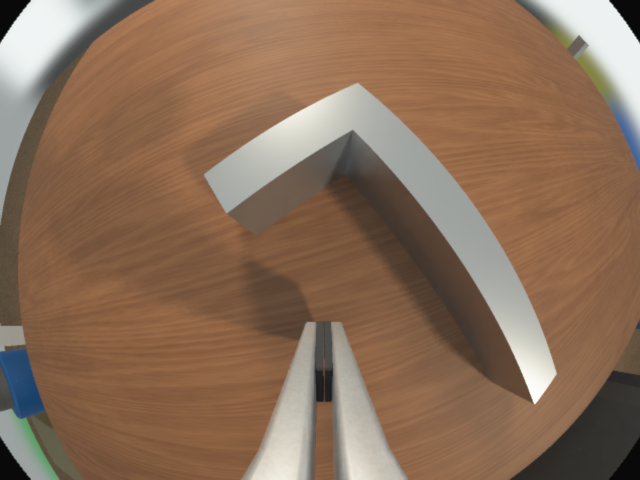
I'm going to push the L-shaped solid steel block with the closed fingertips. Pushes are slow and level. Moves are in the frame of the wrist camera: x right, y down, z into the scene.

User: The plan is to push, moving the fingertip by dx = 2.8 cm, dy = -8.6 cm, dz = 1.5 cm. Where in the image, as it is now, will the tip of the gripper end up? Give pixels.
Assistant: (387, 112)

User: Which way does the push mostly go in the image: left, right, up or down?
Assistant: up

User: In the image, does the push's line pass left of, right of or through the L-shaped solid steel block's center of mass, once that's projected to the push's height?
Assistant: Left of it

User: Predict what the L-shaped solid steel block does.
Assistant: It slides, and turns clockwise by about 25° (seen from above).
